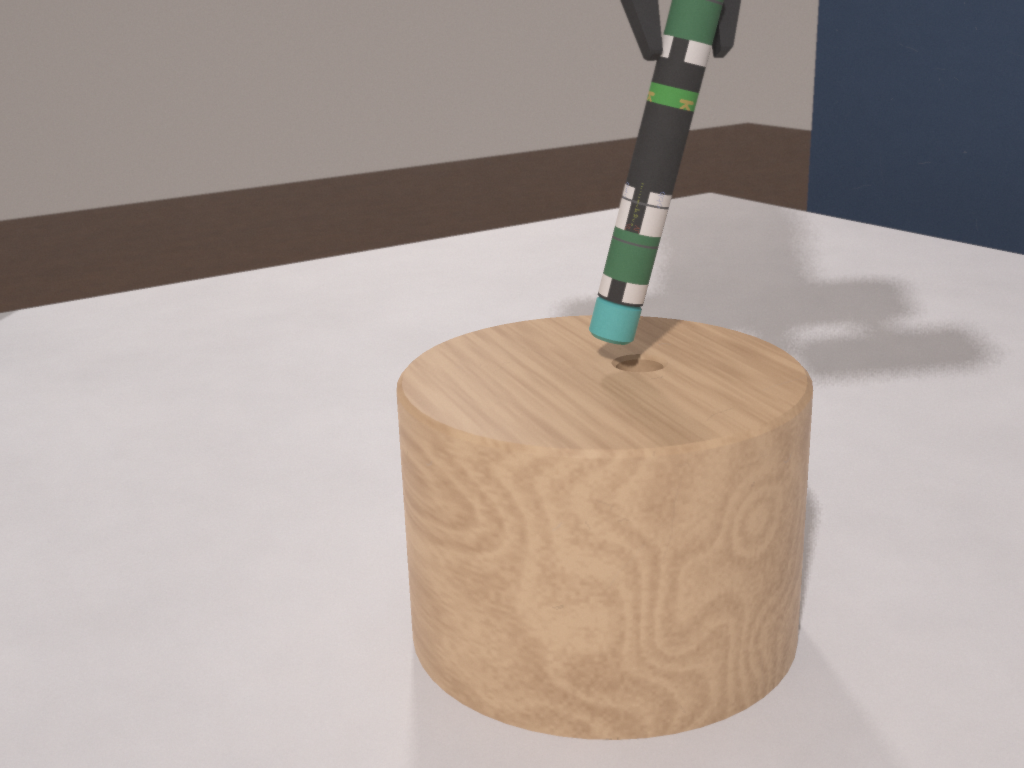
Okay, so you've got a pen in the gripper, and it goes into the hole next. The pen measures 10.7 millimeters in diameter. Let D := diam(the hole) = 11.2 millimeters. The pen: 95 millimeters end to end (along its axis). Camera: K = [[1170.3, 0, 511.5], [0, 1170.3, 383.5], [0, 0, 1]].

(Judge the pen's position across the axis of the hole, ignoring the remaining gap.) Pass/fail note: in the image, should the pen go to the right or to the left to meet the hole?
To the right
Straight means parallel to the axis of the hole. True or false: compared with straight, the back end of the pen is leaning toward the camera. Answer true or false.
false
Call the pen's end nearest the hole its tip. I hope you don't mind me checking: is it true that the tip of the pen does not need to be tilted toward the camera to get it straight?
Yes
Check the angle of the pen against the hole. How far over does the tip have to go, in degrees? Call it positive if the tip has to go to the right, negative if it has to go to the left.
+14°
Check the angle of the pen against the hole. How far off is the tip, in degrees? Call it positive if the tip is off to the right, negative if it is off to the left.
-14°
